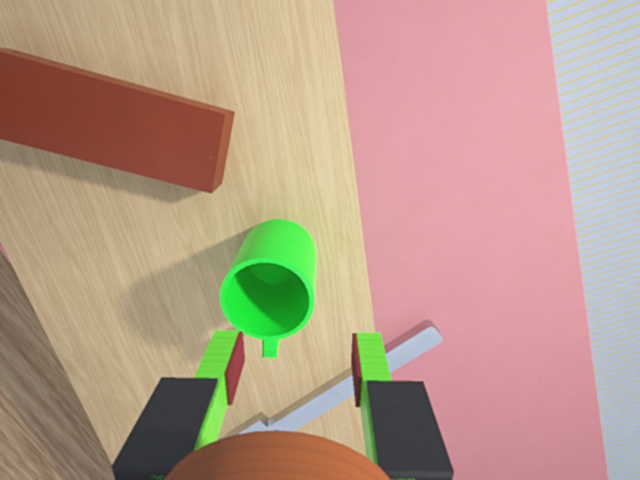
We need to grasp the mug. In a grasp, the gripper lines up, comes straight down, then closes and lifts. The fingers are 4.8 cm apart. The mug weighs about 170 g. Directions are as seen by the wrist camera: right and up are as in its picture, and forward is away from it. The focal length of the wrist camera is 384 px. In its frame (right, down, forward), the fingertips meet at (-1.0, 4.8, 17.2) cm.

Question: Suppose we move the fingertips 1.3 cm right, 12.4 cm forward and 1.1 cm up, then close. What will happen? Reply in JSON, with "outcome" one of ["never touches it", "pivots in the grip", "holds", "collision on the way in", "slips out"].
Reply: {"outcome": "holds"}

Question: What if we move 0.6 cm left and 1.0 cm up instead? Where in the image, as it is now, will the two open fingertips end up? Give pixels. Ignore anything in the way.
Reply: (231, 324) and (338, 325)

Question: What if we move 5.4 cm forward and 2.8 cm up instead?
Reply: (262, 273) and (343, 274)
